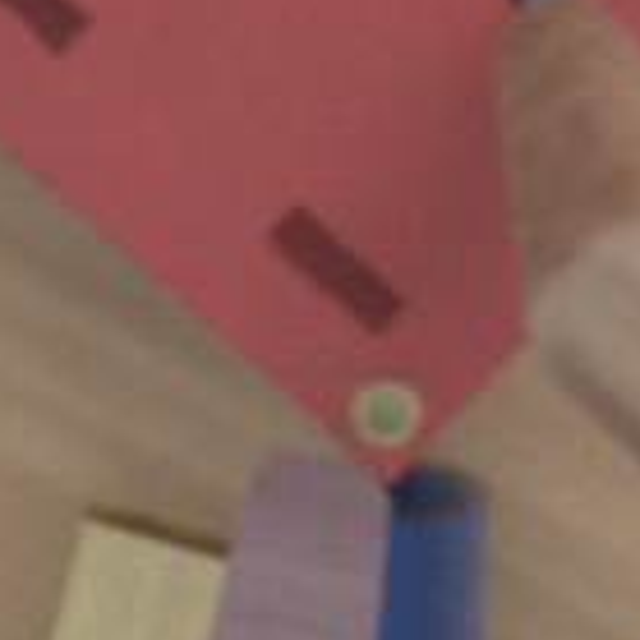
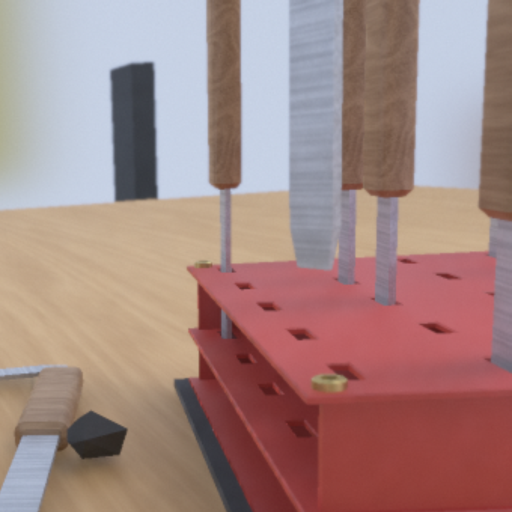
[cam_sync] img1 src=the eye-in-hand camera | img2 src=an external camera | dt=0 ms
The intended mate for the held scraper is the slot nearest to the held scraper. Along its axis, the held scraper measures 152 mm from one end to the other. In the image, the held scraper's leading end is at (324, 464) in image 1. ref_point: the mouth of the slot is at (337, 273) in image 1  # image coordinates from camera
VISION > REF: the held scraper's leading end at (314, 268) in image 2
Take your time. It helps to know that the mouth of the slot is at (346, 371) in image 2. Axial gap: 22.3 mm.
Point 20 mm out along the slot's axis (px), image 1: (330, 334)
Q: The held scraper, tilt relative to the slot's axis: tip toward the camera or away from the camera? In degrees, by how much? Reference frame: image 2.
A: Toward, 1 deg
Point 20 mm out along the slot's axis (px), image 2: (348, 273)
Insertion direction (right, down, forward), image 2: [0.06, 0.97, 0.22]
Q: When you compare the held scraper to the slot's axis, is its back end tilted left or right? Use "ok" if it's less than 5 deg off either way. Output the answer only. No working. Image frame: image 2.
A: ok
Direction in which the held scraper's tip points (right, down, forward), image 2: [0.05, 0.98, 0.19]
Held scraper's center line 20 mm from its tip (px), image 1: (309, 545)
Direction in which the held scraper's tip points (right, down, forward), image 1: [0.00, -0.25, 0.97]
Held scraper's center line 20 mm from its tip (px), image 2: (314, 161)
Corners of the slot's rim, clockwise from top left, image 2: (326, 363), (348, 362), (368, 379), (345, 380)
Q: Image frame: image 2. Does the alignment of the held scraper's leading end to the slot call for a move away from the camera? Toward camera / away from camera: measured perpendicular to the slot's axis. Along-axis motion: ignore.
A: Yes
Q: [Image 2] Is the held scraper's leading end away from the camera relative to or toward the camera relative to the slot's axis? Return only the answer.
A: Toward
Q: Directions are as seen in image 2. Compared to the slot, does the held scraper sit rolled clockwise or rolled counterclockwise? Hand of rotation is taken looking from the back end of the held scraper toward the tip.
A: Counterclockwise
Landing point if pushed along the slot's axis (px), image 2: (313, 381)
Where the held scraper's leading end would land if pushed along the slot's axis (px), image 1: (333, 386)
